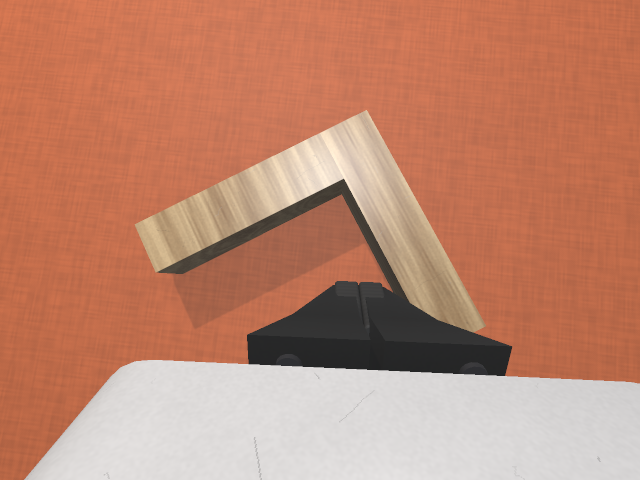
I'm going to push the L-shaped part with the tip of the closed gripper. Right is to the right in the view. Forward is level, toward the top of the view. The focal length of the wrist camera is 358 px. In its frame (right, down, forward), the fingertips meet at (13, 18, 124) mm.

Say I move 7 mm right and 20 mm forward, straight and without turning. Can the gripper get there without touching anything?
No
